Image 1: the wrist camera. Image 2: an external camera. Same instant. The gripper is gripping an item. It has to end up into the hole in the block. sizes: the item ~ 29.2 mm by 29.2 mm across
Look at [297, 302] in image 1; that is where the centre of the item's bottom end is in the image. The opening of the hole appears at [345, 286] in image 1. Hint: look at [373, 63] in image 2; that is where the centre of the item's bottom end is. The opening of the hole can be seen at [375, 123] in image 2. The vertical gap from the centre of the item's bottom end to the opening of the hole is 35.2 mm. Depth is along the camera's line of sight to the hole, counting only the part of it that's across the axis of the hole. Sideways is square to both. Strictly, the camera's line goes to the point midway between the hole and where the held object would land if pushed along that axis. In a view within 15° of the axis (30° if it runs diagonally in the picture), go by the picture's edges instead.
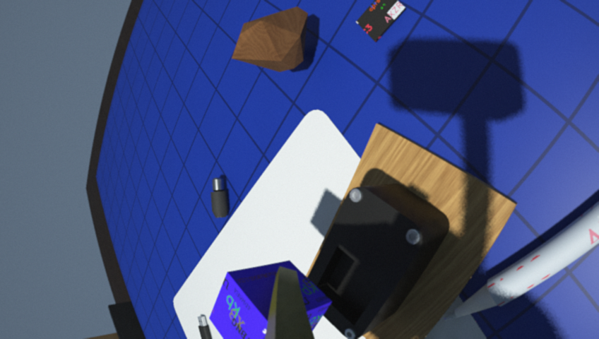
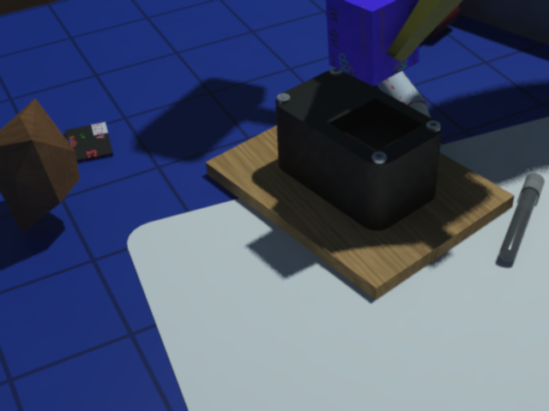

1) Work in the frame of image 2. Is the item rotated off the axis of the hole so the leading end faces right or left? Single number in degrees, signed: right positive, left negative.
3

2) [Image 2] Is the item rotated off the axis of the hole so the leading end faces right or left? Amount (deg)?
right, 3°

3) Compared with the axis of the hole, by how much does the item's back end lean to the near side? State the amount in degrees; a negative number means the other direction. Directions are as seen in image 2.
-2

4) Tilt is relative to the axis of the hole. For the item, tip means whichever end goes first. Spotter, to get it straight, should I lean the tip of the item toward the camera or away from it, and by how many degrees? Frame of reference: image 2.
Away from the camera, 2°

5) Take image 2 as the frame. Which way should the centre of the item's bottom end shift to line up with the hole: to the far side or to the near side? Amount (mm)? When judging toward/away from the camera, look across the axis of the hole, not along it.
far side, 2.1 mm

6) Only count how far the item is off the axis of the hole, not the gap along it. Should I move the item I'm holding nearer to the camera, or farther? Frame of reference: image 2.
I should move it farther.

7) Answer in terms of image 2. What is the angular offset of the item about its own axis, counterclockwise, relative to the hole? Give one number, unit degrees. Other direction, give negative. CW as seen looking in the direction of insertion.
0
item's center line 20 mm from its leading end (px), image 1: [265, 312]
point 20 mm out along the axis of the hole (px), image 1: [322, 297]
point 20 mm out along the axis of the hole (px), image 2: [376, 89]
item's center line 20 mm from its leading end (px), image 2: [372, 24]
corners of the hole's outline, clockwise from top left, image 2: [328, 123], [375, 97], [423, 124], [375, 151]
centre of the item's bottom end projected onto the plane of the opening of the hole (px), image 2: [371, 126]
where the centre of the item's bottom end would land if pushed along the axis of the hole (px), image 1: [342, 283]
